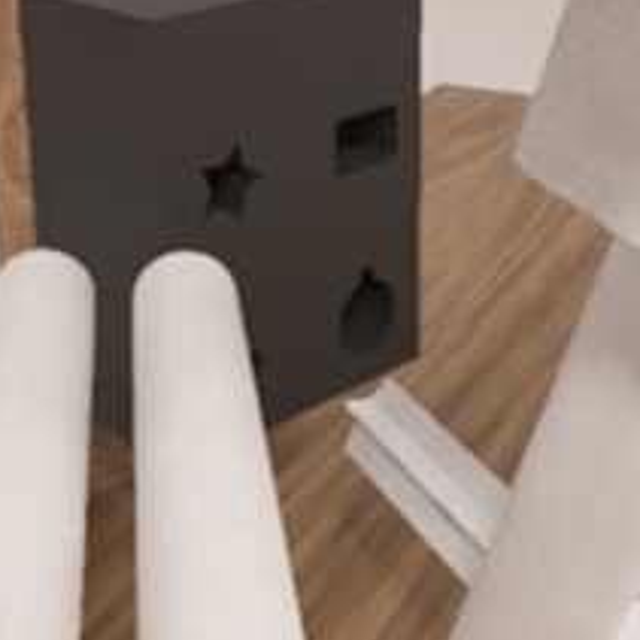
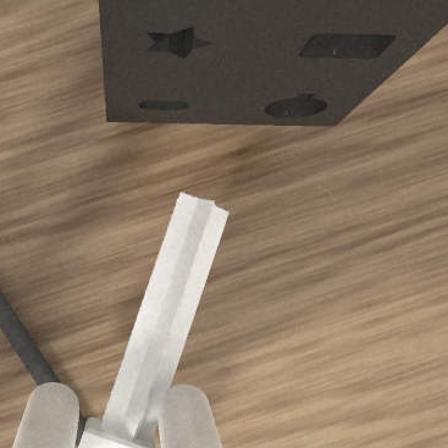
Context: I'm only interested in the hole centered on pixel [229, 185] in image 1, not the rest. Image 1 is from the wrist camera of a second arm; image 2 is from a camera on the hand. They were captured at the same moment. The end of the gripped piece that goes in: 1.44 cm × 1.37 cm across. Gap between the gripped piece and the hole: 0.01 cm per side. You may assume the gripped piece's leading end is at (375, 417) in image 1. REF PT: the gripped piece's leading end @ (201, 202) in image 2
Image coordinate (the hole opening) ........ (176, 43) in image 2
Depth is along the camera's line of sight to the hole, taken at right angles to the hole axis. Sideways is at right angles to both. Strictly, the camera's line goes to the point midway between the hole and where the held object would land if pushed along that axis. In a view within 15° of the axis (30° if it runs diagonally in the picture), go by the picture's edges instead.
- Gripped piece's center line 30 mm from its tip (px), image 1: (474, 517)
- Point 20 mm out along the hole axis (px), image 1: (310, 217)
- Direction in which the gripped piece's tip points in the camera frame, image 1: [-0.31, -0.25, 0.92]
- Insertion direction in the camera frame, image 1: [-0.59, -0.19, 0.78]
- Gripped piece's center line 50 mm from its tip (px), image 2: (138, 387)
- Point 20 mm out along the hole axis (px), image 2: (175, 142)
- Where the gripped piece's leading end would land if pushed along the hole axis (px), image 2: (202, 108)
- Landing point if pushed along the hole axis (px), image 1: (277, 364)

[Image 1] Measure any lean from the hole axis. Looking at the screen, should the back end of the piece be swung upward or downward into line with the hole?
upward

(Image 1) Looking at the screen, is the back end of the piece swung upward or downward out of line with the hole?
downward

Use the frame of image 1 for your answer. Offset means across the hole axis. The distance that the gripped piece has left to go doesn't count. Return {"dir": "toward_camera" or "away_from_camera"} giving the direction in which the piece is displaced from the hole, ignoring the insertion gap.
{"dir": "away_from_camera"}

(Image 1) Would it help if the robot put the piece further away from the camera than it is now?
No

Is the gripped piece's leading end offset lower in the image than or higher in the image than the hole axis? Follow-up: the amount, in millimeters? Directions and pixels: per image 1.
Lower, 25 mm

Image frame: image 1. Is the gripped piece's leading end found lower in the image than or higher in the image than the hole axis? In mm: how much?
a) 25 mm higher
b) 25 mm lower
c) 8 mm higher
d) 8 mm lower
b

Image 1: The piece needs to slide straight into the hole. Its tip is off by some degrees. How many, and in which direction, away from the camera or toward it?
15 degrees, away from the camera.

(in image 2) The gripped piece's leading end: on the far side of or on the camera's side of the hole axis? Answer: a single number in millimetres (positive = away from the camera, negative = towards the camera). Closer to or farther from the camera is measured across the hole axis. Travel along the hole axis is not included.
39

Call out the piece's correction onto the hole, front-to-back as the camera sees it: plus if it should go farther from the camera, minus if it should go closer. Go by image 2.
-39 mm
